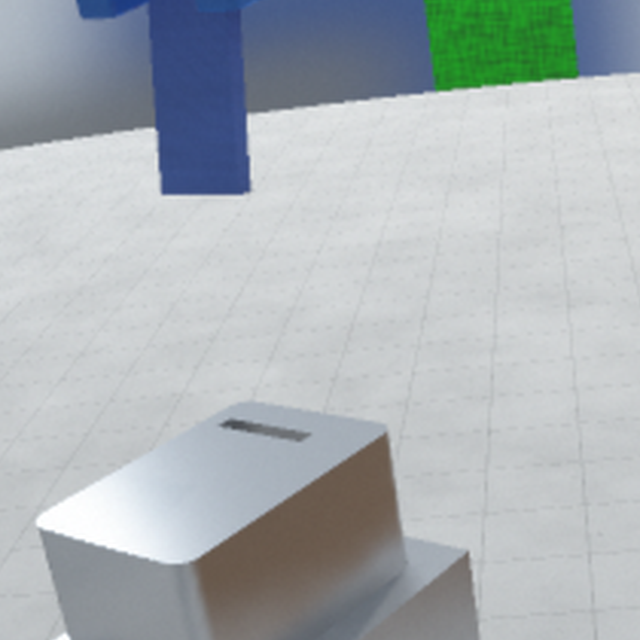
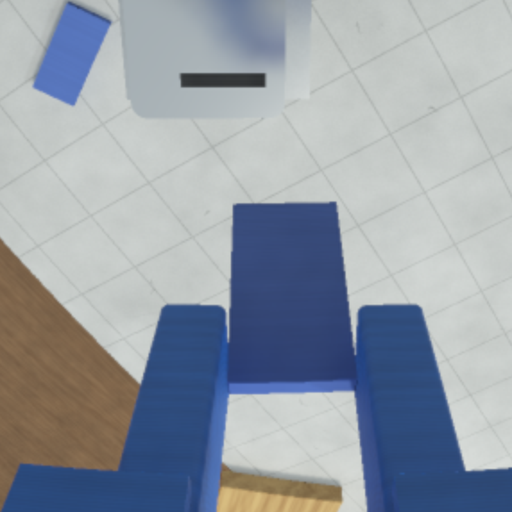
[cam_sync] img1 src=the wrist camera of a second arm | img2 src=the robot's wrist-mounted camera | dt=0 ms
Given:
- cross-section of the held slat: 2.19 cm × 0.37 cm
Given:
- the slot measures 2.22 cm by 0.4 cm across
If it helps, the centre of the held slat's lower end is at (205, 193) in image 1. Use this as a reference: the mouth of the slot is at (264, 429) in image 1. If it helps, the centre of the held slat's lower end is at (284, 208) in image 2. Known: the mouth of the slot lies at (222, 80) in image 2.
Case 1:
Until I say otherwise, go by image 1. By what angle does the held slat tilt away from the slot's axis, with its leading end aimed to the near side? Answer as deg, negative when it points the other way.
7.4

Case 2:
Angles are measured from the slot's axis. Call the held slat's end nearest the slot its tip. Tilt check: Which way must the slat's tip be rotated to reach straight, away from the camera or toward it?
The tip must be rotated 7.4° away from the camera.

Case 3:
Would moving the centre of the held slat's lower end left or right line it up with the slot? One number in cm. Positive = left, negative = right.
-0.33

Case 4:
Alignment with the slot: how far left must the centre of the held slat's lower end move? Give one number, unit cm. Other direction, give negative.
-0.33

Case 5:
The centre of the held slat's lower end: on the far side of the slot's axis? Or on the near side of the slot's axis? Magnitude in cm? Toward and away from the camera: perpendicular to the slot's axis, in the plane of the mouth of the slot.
Far side, 1.89 cm

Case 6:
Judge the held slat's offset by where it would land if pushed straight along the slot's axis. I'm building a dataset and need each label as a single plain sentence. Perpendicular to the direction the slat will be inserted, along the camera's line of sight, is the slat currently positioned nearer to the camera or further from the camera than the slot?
It is positioned further from the camera.
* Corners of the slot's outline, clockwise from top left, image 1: (217, 426), (230, 418), (313, 433), (300, 442)
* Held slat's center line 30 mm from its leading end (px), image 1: (195, 44)
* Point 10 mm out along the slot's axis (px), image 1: (255, 383)
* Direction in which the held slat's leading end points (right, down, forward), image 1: [0.05, 0.96, 0.28]
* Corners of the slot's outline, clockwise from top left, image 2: (180, 73), (265, 72), (265, 87), (180, 87)
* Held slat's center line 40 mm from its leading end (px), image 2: (291, 360)
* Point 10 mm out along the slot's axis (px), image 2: (220, 95)
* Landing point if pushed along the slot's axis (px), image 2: (283, 117)
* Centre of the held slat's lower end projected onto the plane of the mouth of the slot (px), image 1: (242, 399)

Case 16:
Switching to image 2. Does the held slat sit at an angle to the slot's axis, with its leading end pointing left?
Yes
